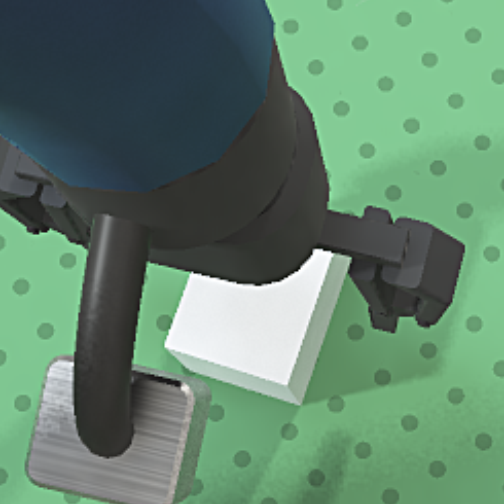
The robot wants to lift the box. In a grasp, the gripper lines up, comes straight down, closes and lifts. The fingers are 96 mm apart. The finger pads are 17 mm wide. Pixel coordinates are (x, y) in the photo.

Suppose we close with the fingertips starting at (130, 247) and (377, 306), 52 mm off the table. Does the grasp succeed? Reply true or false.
false
